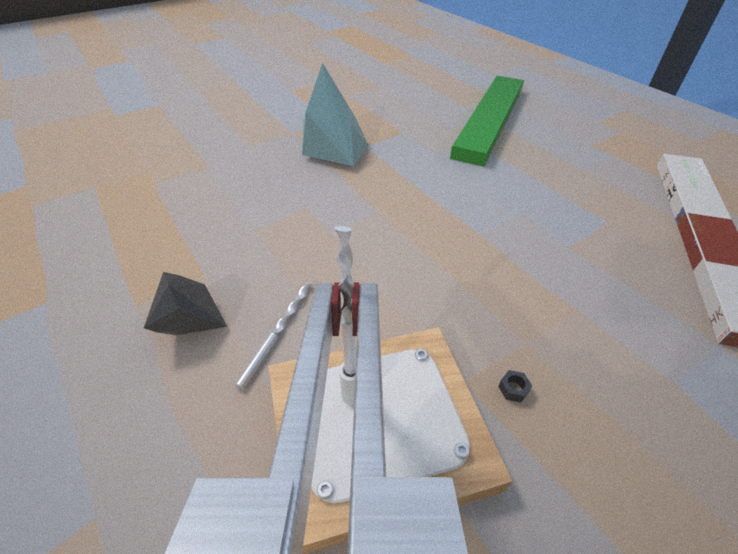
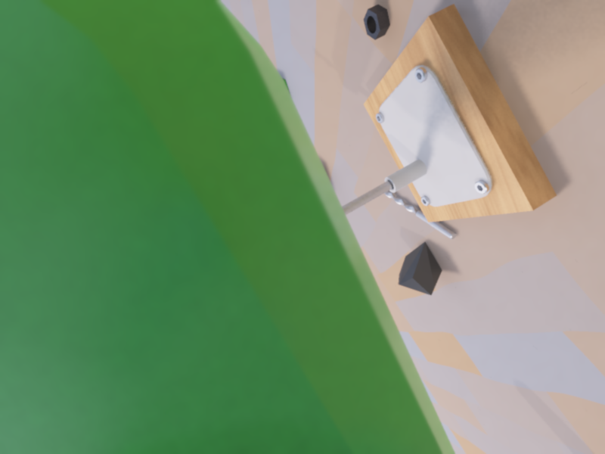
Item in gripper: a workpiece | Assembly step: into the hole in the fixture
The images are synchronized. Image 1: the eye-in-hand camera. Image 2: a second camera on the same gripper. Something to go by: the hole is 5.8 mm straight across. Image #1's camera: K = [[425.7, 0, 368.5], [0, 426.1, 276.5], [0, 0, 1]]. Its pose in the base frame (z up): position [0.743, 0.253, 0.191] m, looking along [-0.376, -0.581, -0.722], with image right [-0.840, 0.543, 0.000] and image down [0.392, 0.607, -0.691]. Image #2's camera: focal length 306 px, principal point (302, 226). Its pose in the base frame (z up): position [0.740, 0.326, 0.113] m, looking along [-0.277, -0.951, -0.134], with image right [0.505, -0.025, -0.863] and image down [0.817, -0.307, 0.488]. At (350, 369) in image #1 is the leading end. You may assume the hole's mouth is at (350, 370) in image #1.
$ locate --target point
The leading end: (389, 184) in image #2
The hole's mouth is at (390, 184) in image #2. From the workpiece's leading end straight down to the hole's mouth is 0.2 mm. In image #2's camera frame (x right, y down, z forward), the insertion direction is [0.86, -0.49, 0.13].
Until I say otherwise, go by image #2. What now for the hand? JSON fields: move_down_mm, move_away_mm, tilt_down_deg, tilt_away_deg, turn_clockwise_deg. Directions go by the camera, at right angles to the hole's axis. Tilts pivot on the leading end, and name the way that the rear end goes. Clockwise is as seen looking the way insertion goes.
{"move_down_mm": 0.2, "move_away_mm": -0.2, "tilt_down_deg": 0, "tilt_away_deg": 0, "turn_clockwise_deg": 0}
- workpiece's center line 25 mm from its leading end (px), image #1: (348, 333)
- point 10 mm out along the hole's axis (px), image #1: (349, 356)
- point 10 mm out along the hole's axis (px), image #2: (375, 193)
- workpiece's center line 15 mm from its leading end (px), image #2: (367, 197)
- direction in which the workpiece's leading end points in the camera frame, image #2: [0.86, -0.49, 0.13]
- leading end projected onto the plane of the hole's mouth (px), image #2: (389, 184)
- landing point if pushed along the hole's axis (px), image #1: (350, 369)
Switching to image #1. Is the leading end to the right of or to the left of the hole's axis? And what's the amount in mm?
0.2 mm right
